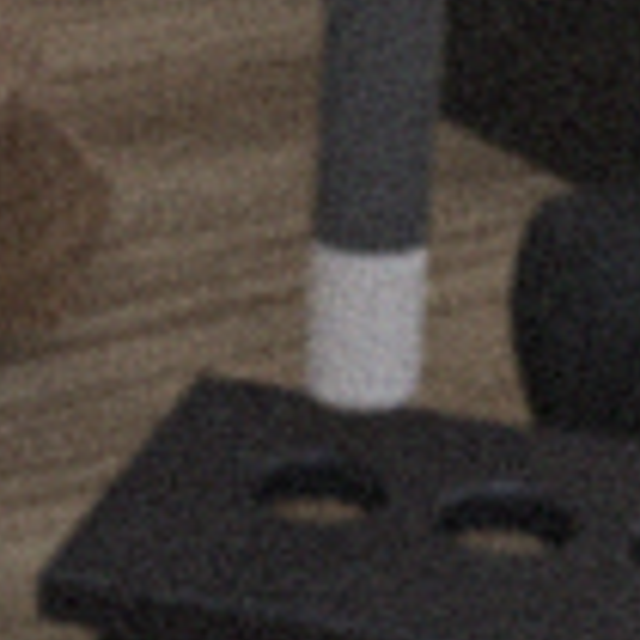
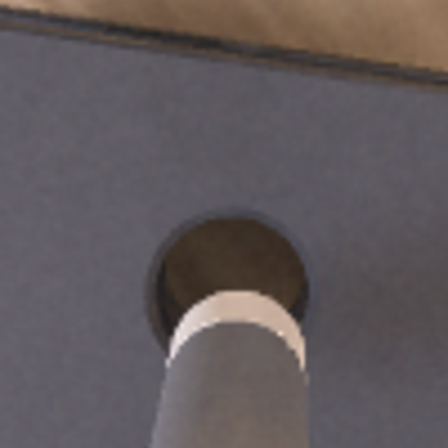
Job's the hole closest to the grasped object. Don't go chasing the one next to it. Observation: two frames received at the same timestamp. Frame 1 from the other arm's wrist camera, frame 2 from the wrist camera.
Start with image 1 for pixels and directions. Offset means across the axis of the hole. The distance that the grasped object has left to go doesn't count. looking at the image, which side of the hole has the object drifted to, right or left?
right

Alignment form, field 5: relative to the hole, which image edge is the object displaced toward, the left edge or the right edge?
Right edge

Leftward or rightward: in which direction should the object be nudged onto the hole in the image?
Leftward
